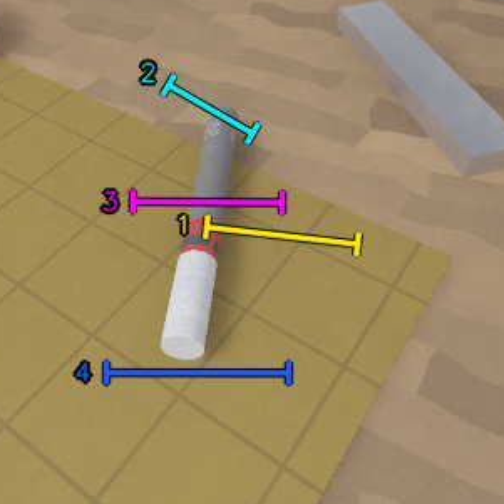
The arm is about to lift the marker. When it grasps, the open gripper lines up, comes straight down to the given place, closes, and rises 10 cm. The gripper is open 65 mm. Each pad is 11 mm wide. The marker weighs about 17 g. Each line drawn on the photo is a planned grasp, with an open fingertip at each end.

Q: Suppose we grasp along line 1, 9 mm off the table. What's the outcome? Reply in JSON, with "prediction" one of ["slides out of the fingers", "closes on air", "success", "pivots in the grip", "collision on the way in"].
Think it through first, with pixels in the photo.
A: Open fingertips: (206, 227) and (357, 244)
Way in: a finger hits the marker at (204, 207).
Answer: {"prediction": "collision on the way in"}
